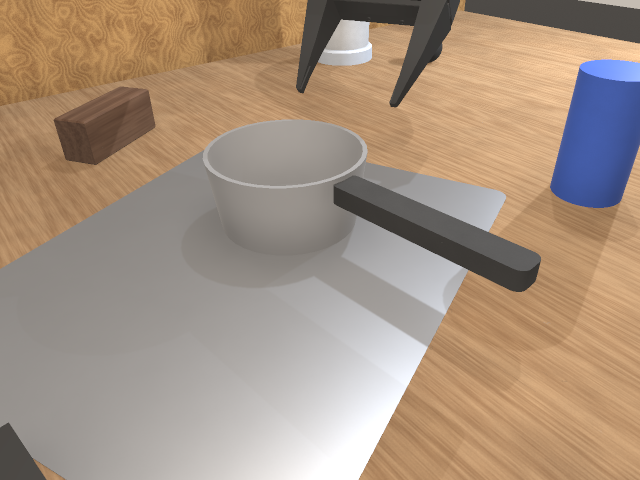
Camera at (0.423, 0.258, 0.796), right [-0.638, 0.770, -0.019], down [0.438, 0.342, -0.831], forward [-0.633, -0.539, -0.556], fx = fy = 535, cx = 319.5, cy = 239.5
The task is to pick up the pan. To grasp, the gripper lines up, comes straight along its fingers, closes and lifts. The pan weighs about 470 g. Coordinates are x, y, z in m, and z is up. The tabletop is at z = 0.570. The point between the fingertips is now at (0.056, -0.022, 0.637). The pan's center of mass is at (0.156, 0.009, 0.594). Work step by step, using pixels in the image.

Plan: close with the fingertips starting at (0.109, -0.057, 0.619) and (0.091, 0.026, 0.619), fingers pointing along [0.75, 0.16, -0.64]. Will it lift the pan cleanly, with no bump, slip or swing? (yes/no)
Open fingertips: (276, 127) and (365, 144)
Their height above the table: 0.049 m
Way in: clear.
The fingers overlap it by 0.007 m from their tips.
They only catch its edge, so the first finger pushes it aside.
Answer: no
